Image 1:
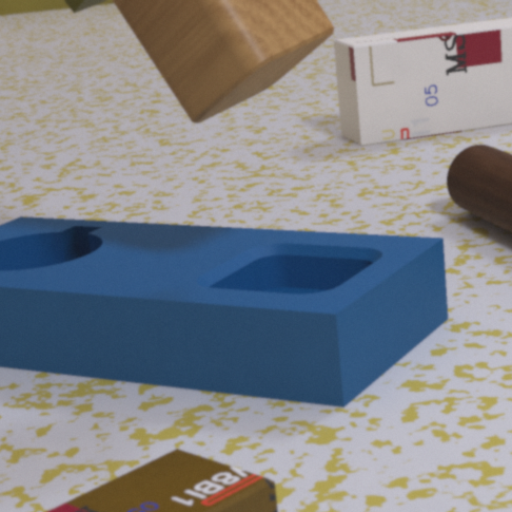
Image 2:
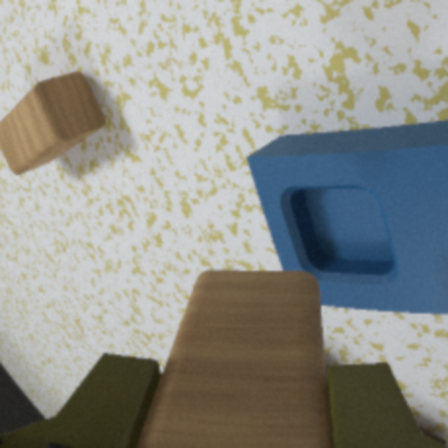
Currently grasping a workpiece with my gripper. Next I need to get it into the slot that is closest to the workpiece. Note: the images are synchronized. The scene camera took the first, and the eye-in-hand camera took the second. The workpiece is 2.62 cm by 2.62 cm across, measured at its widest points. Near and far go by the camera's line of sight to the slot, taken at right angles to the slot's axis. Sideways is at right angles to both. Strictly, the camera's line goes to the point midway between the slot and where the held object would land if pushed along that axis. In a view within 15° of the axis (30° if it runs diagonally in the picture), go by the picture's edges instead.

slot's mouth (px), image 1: [290, 267]
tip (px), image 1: [265, 78]
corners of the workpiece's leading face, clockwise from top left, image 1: [190, 127], [259, 66], [339, 28], [269, 87]
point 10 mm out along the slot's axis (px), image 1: [286, 219]
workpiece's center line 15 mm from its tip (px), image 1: [223, 13]
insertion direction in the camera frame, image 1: [0.09, 0.95, 0.31]
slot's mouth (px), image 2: [337, 236]
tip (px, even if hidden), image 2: [259, 318]
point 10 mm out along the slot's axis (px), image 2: [319, 255]
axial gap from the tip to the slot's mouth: 38.9 mm
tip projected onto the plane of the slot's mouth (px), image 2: [340, 234]
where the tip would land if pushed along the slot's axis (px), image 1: [284, 267]

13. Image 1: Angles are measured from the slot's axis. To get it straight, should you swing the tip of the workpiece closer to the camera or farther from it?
farther

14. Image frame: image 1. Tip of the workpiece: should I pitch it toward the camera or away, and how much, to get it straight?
Away, 17°

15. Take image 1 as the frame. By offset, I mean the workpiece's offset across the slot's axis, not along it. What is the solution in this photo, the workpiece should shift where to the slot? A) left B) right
B

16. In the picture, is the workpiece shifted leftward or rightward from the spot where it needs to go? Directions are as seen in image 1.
It's shifted leftward.

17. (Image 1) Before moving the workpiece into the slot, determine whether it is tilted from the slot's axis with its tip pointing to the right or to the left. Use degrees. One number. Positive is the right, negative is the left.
28

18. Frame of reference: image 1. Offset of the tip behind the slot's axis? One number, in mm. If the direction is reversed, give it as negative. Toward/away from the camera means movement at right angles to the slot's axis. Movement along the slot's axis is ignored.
-0.1

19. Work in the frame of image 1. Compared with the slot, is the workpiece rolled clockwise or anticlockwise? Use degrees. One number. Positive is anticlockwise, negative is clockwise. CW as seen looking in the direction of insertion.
-13

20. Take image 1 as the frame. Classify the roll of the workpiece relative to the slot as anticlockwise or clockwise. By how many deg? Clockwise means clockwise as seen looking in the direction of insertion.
clockwise, 13 degrees

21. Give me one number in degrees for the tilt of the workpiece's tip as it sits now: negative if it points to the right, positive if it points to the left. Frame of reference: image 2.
+20°
